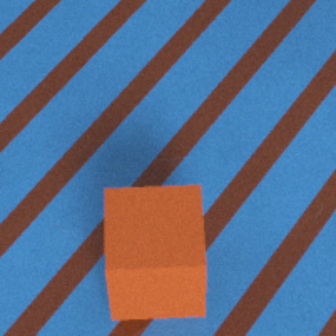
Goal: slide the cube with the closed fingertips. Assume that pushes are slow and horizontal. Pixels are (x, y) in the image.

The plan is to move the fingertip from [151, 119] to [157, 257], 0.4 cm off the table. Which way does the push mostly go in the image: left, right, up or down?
down

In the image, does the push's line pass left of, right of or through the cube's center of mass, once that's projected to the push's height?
Through it

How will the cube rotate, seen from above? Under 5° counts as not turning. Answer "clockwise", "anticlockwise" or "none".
none
